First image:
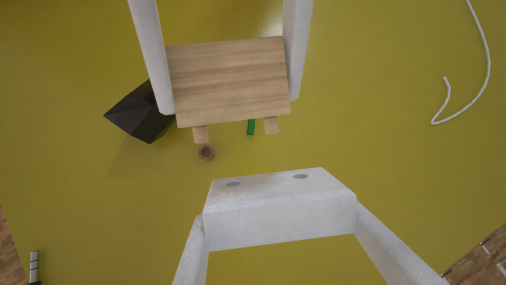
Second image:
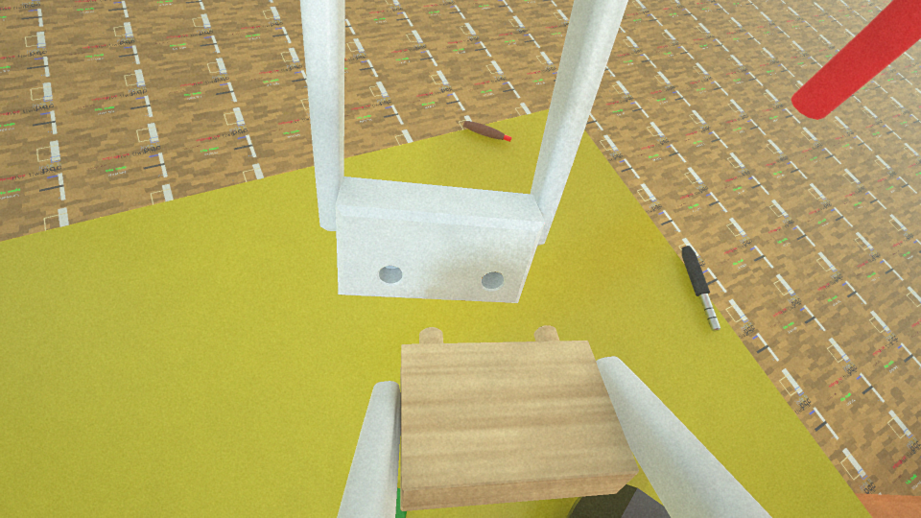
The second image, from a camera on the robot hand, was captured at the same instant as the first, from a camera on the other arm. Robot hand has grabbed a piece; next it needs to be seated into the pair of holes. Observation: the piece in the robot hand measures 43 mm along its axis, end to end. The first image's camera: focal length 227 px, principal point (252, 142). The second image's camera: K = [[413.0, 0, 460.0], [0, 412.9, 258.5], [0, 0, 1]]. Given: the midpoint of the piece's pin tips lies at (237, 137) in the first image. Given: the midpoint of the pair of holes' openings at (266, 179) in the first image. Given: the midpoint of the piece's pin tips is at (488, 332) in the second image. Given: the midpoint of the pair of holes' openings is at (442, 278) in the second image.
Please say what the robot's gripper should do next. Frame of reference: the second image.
Swing the piece's tail end 5° towards the camera, pivoting on its leading end. Turn it 3° clockwise, as seen from its tail end. Move the piece 11.7 mm left and 3.2 mm towards the camera. Then guide it straight in.

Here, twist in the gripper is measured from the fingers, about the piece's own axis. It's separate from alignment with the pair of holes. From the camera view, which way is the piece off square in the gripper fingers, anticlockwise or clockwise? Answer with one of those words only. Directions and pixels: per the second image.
clockwise

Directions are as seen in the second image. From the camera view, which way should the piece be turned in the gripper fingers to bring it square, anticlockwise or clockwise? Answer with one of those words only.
anticlockwise
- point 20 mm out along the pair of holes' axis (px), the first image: (263, 140)
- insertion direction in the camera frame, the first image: [0.09, 0.98, 0.19]
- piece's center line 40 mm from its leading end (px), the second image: (517, 479)
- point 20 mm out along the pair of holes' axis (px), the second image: (446, 324)
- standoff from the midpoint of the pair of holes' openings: 22.3 mm
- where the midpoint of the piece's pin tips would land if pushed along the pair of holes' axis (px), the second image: (479, 280)
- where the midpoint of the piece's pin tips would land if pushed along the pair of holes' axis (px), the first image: (242, 182)
